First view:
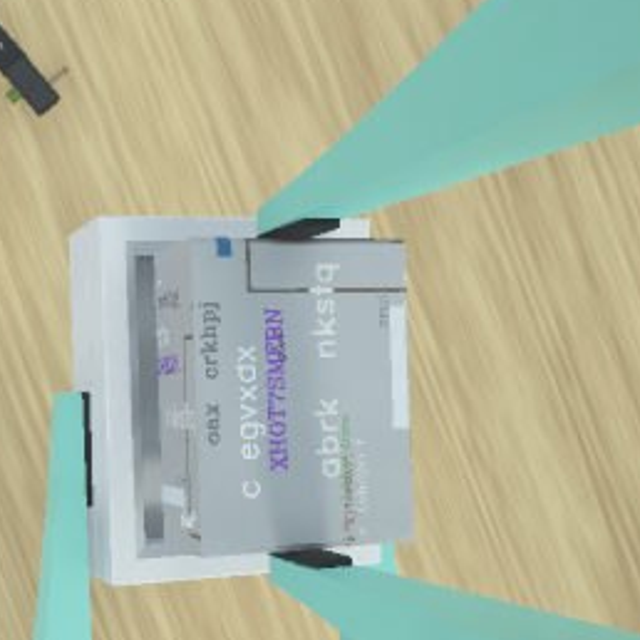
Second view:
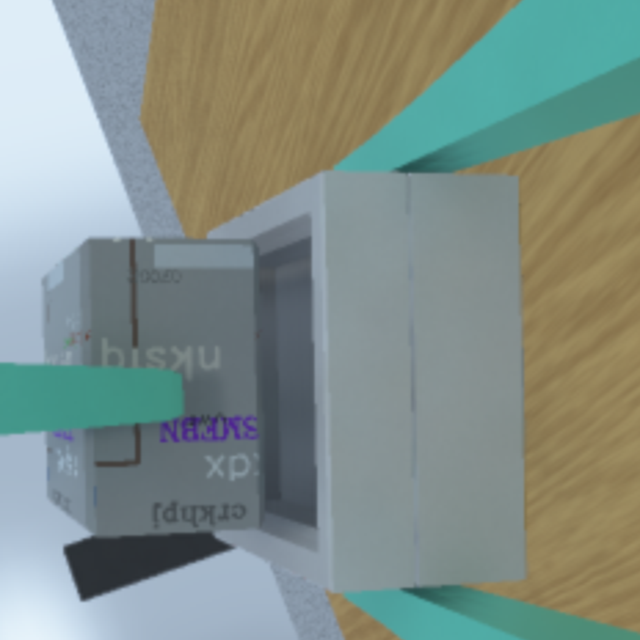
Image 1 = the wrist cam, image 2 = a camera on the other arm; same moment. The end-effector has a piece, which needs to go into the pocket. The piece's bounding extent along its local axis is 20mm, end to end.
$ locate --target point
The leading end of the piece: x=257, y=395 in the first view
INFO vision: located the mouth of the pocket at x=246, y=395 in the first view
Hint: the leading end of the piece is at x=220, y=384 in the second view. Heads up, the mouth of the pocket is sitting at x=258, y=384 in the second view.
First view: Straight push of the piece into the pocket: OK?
Yes. It's lined up and straight, so push it straight in.
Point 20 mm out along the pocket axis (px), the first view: x=294, y=394
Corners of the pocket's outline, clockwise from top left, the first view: x=137, y=253, x=339, y=254, x=348, y=530, x=148, y=545
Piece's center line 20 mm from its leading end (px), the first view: x=308, y=393
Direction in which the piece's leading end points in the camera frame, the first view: [-0.31, 0.01, 0.95]
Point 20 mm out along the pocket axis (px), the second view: x=104, y=387
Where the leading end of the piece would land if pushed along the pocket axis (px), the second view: x=258, y=384
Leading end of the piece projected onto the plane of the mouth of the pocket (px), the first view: x=246, y=395
